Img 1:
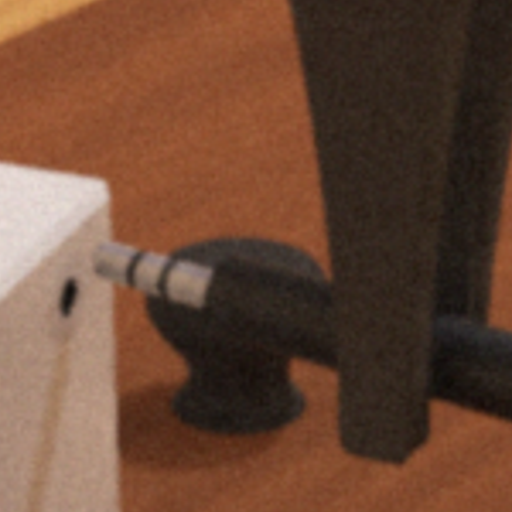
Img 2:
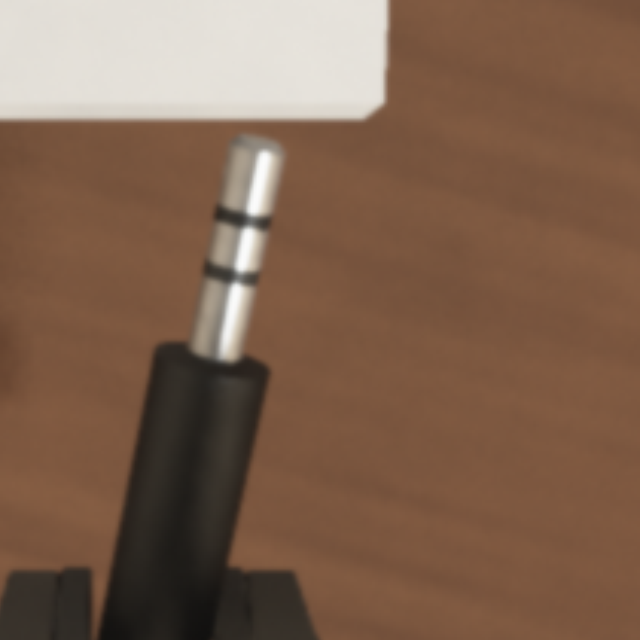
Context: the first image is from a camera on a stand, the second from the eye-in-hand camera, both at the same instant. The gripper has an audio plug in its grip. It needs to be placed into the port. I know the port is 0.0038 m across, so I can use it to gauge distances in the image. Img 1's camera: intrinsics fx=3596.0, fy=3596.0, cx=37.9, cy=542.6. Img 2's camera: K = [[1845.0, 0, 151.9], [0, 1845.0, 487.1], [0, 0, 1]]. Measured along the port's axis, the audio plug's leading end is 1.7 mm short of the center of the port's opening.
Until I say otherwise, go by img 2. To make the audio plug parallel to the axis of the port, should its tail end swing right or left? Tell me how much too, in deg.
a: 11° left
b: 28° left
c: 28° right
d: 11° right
d
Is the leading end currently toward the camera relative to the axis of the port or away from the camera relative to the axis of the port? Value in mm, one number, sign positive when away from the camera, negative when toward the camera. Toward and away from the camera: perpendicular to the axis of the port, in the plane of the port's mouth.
-2.5
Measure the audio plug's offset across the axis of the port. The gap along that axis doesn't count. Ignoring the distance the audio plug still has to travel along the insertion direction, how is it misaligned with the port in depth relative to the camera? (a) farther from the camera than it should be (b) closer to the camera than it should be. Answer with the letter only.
b
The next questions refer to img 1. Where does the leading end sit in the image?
(100, 258)
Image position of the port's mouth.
(68, 297)
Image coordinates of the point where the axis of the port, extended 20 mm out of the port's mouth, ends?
(269, 333)
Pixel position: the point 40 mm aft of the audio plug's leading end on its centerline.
(475, 366)
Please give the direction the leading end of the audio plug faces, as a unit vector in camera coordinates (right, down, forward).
[-0.80, -0.27, 0.54]
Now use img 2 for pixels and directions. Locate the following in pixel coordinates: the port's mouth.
(201, 105)
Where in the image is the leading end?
(259, 139)
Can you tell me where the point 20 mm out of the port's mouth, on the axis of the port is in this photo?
(198, 416)
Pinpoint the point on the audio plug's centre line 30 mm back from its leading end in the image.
(163, 591)
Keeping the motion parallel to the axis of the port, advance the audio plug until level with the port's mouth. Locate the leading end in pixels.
(259, 111)
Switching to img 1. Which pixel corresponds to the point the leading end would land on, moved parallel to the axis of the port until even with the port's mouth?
(83, 255)
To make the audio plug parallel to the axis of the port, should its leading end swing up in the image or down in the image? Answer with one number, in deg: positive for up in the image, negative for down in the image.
-5
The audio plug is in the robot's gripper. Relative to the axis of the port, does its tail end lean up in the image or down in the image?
down
